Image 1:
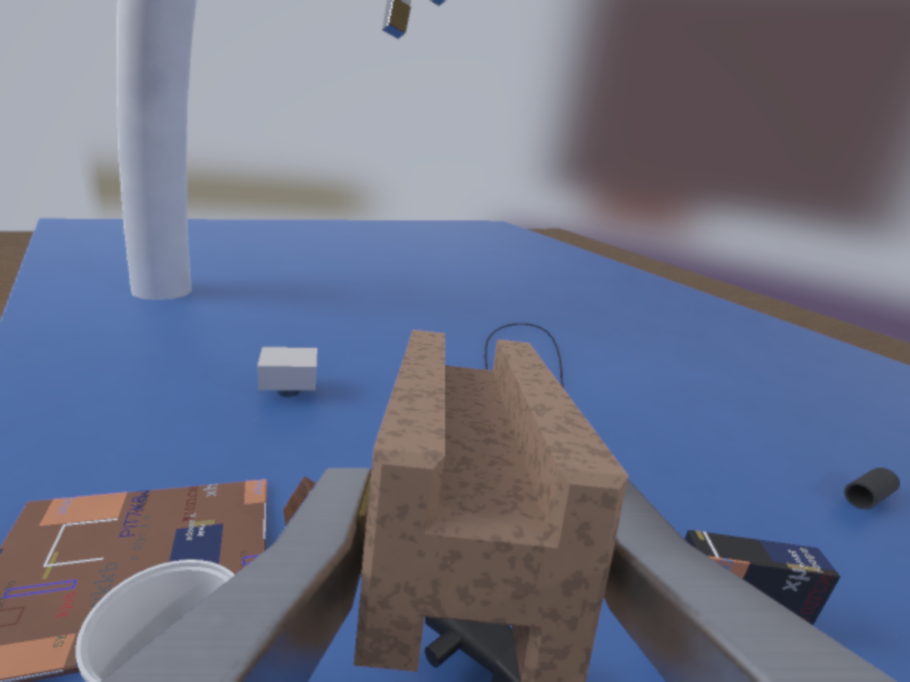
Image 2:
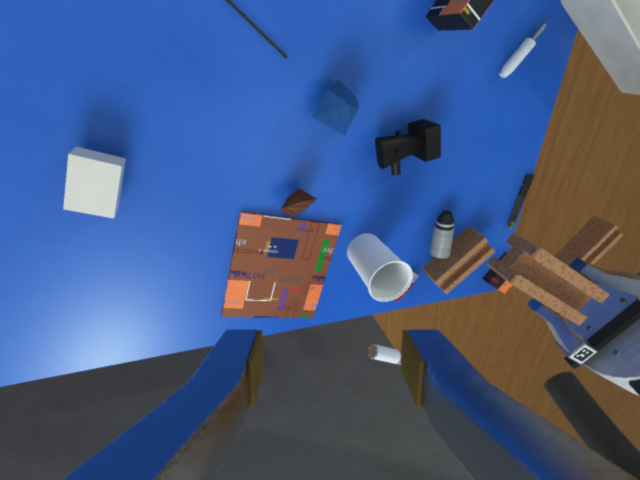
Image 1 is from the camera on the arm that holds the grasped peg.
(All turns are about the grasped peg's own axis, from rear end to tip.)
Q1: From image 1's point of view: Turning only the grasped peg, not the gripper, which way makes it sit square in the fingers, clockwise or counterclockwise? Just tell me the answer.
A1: Counterclockwise
